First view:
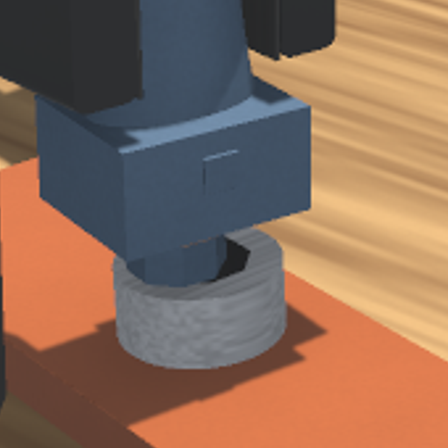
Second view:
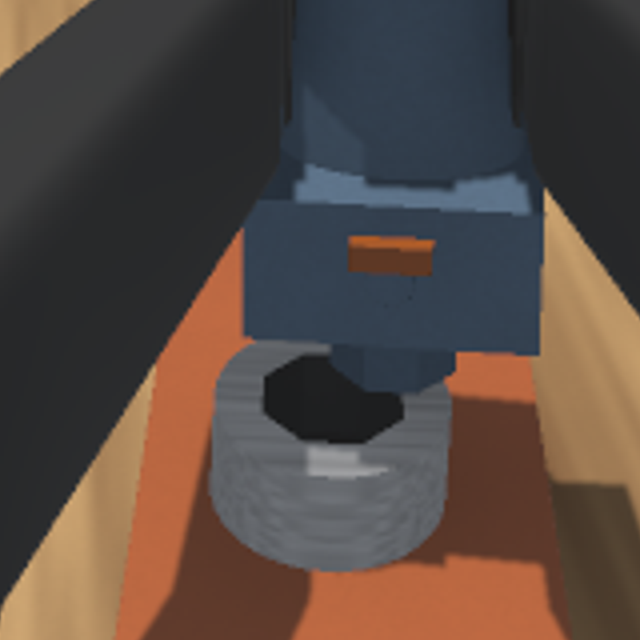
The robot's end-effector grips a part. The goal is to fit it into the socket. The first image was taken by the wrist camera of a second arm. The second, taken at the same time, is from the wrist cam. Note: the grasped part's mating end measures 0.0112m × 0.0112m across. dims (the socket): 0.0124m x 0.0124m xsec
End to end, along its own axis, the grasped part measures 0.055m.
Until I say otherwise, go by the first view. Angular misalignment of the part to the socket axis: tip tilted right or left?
left
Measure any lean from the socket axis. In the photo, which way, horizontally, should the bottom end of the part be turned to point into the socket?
Right
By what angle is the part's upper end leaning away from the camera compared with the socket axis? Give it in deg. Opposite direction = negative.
+1
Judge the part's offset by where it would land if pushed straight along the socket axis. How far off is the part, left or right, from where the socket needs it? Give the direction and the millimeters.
2.7 mm left
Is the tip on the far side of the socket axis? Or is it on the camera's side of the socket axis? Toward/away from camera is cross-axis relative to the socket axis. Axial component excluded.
camera's side
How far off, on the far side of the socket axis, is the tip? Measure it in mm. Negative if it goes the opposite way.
-5.8
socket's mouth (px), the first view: x=198, y=259
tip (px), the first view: x=176, y=266
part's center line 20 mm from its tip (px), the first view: x=172, y=112
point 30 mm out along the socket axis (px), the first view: x=184, y=33
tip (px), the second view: x=394, y=355
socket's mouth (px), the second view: x=332, y=397
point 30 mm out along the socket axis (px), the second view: x=350, y=89
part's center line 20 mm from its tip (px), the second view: x=398, y=155
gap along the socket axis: 2.2 mm
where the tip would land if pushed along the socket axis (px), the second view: x=392, y=376
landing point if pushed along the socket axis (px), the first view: x=177, y=282
